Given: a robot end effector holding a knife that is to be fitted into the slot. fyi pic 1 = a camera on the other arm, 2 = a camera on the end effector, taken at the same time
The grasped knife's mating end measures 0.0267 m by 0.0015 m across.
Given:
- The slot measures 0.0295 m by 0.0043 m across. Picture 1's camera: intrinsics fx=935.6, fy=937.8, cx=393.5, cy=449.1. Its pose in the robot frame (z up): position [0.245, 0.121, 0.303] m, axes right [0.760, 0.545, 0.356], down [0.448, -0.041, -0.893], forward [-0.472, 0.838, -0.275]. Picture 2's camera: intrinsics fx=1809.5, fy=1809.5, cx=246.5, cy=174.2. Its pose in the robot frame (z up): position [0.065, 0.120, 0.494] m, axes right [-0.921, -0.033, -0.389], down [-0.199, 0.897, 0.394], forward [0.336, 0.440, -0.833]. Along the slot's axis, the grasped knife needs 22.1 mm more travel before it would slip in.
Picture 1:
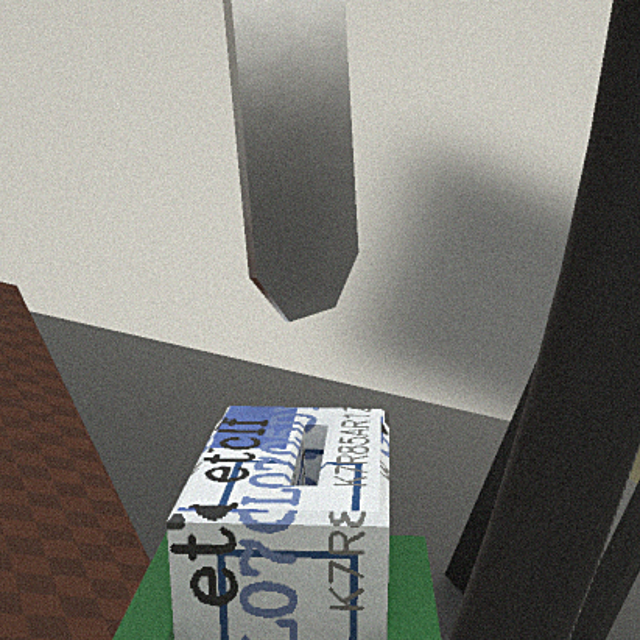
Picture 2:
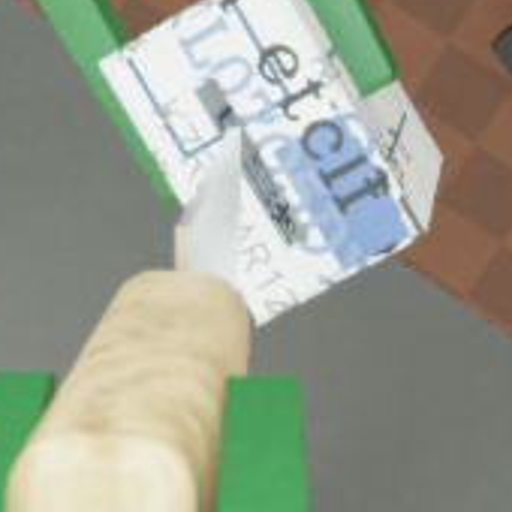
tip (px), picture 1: (311,314)
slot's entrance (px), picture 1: (310,449)
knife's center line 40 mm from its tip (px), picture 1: (291,43)
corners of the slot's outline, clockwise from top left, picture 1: (305,419), (328,420), (317,483), (288,483)
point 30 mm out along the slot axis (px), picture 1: (309,267)
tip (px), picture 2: (237,209)
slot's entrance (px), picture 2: (250,165)
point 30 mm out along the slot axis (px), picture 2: (220,205)
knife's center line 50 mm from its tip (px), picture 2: (203,294)
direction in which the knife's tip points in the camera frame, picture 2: [0.08, -0.18, 0.98]
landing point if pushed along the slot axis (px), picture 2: (258,179)
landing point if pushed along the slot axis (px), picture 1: (312,443)
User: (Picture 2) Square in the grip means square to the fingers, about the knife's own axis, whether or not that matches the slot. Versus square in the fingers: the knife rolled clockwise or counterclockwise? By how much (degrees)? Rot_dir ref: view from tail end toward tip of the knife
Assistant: clockwise, 1°
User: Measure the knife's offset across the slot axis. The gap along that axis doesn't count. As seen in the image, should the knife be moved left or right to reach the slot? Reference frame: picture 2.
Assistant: Left
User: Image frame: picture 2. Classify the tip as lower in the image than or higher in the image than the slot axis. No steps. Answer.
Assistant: lower
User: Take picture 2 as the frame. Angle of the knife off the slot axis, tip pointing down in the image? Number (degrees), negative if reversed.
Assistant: 1
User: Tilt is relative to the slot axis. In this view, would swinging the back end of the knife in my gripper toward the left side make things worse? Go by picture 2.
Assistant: No
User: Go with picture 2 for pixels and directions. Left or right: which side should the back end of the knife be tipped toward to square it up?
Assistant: Left
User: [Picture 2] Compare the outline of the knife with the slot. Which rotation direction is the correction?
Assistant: Counterclockwise
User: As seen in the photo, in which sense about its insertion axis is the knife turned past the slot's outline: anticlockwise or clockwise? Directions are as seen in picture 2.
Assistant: clockwise
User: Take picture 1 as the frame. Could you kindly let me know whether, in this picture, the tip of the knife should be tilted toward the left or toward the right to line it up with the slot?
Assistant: The tip should be tilted toward the left.
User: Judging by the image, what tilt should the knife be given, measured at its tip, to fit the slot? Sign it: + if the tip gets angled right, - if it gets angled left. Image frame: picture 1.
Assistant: -4°
